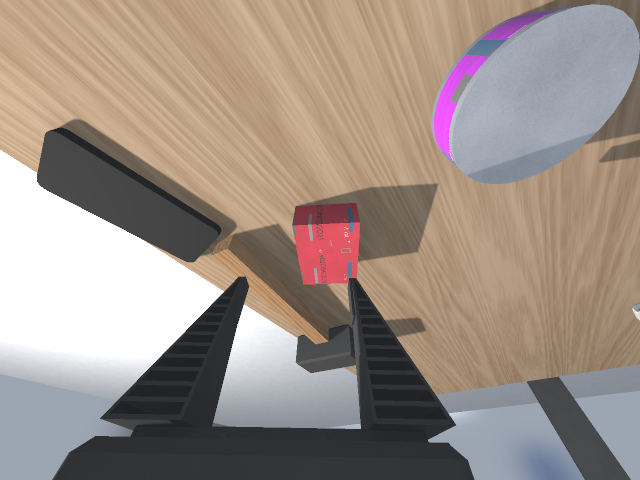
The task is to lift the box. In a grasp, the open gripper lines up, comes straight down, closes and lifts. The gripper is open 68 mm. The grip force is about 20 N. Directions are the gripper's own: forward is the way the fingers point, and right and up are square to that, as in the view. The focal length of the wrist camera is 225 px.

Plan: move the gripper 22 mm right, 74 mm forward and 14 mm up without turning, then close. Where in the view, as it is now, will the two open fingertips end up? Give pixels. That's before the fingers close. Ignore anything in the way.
(290, 204) and (367, 205)

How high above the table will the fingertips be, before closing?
7 mm

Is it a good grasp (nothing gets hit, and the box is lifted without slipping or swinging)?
Yes.
